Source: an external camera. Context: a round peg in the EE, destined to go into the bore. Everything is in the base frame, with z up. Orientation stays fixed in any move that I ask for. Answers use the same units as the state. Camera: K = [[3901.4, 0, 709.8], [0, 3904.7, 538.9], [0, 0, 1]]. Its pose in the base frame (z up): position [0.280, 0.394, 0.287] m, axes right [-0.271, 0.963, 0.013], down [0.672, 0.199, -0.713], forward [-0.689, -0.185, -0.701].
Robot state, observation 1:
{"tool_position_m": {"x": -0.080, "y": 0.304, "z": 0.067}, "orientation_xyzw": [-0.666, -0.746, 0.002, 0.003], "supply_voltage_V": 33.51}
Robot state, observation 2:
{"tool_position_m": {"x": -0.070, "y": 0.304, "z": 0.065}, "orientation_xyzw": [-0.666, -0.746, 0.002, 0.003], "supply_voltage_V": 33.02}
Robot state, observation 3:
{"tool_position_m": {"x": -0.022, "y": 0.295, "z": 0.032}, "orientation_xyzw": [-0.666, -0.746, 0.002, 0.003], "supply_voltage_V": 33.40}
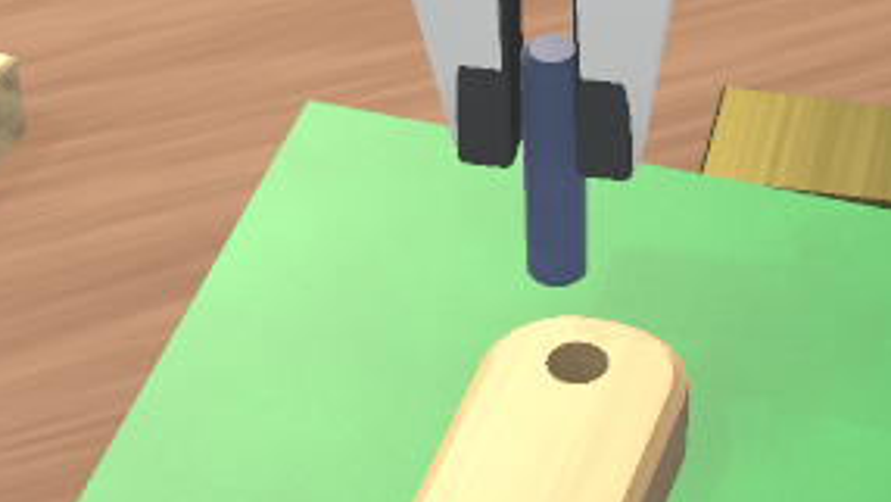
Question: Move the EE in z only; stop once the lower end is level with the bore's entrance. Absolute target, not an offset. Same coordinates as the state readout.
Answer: {"x": -0.022, "y": 0.295, "z": 0.024}
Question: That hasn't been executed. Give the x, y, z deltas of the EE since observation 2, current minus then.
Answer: {"x": 0.048, "y": -0.009, "z": -0.033}
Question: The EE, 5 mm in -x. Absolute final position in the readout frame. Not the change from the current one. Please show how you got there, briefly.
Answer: Now at {"x": -0.022, "y": 0.295, "z": 0.032}
Move by {"x": -0.005, "y": 0.000, "z": 0.000}
x: -0.022 - 0.005 = -0.027
y: 0.295 + 0.000 = 0.295
z: 0.032 + 0.000 = 0.032
Final answer: {"x": -0.027, "y": 0.295, "z": 0.032}
